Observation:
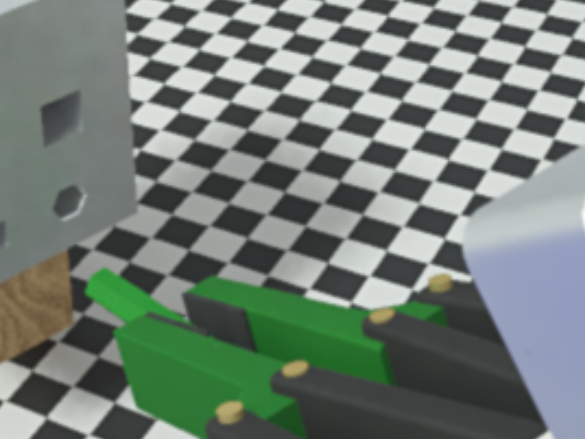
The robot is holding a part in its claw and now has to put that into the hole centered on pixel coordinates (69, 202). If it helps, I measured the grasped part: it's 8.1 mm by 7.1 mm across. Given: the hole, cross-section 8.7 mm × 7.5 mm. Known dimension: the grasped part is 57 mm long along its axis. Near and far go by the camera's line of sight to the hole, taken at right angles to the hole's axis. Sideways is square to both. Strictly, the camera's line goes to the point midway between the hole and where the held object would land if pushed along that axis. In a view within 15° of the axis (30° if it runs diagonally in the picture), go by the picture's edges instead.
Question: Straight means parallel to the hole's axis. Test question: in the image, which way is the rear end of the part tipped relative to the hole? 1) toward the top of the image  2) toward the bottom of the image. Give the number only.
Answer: 1
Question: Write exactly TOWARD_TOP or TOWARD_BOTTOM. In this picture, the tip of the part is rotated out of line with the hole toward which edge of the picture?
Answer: TOWARD_BOTTOM
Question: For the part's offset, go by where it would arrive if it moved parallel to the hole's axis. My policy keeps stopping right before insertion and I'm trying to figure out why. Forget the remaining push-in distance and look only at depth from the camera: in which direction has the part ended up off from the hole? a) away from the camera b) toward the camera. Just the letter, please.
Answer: a
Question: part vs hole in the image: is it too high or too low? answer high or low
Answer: low
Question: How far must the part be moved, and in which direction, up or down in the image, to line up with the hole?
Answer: 9.8 mm up
